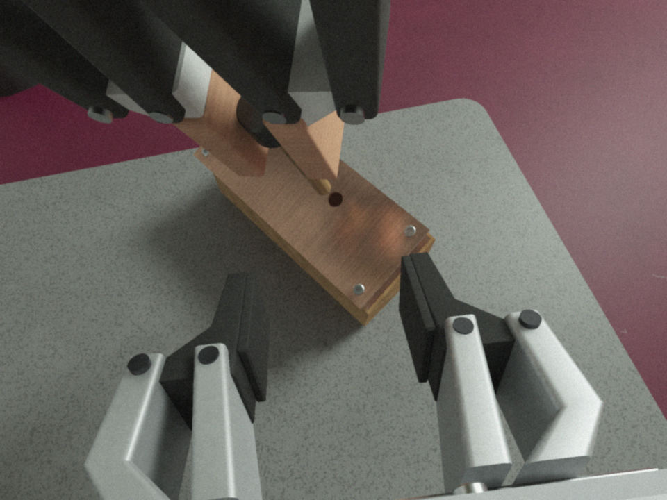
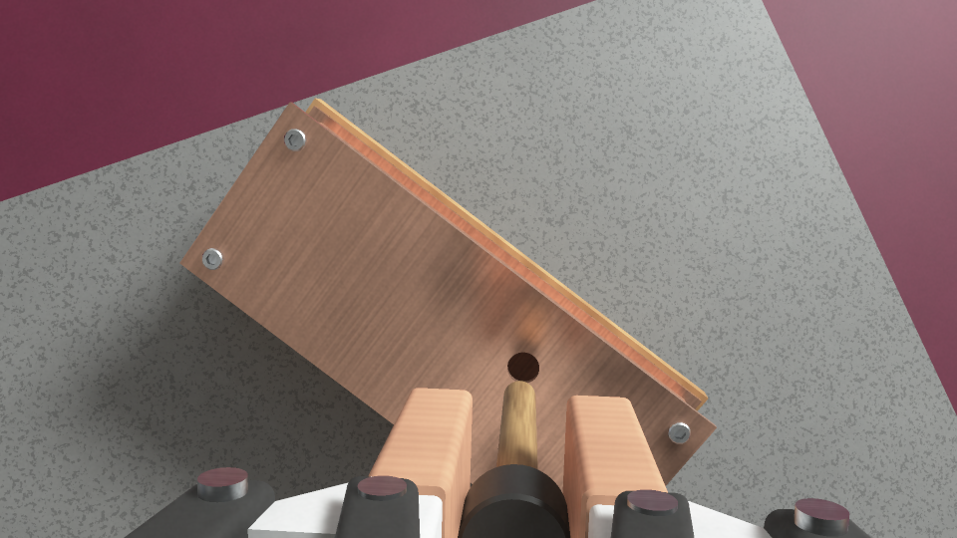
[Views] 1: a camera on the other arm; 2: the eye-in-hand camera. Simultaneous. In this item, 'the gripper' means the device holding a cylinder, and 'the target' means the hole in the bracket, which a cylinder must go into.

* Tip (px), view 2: (519, 396)
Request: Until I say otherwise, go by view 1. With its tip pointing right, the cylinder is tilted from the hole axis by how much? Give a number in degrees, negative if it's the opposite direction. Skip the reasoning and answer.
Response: -2
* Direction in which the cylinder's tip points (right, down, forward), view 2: [0.06, -0.14, 0.99]
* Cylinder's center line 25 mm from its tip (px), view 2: (517, 443)
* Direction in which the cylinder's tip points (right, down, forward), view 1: [0.22, 0.18, 0.96]
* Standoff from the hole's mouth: 17.2 mm
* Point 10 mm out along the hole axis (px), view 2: (521, 382)
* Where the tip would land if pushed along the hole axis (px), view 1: (334, 200)
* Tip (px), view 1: (323, 187)
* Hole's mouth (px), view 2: (523, 367)
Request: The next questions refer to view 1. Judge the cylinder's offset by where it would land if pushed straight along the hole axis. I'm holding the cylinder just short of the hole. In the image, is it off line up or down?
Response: down
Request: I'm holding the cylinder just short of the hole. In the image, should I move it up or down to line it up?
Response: up
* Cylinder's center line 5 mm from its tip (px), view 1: (319, 183)
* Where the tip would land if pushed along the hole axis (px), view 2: (522, 370)
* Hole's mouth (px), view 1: (335, 199)
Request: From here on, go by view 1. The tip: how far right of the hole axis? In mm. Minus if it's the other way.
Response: -0.1
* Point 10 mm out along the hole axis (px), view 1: (328, 192)
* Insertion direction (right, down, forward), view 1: [0.25, 0.16, 0.95]
